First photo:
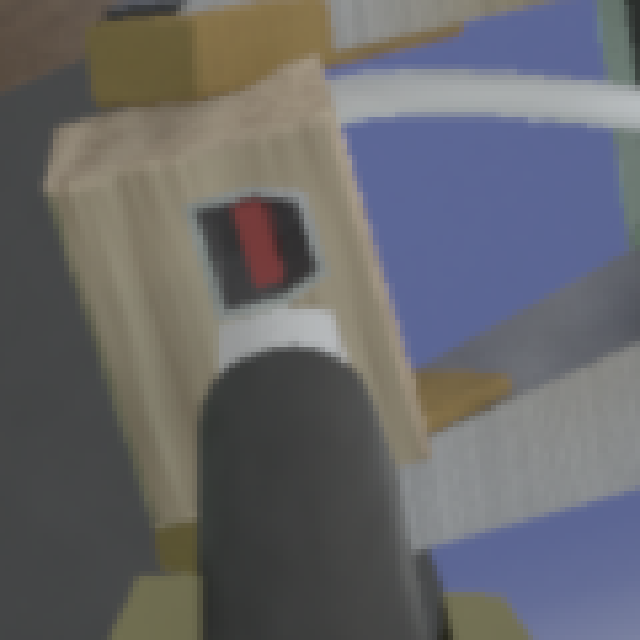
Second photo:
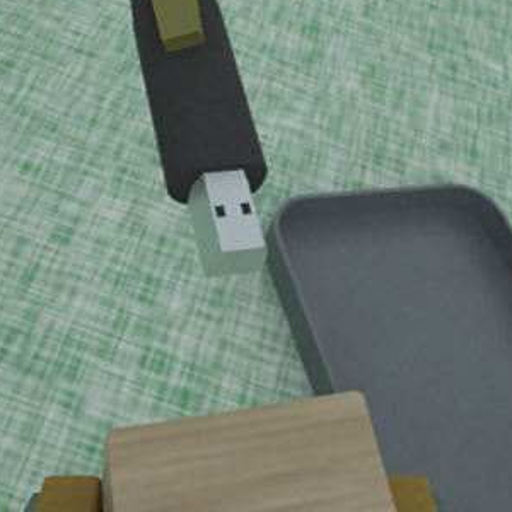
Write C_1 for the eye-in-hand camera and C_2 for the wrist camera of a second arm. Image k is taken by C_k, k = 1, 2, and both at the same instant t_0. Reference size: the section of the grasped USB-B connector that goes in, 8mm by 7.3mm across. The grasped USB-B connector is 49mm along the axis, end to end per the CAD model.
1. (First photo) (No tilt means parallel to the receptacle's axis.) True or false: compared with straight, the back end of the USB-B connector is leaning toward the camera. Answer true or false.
false
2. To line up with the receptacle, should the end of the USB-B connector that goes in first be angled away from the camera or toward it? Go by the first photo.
away
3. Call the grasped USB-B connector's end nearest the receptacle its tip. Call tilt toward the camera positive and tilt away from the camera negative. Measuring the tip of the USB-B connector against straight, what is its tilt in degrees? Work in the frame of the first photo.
+1.6°
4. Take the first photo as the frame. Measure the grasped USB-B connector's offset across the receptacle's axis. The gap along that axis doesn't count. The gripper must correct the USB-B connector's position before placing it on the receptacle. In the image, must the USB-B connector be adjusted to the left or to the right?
To the left
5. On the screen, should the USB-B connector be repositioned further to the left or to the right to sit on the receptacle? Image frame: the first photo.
It should be repositioned further to the left.
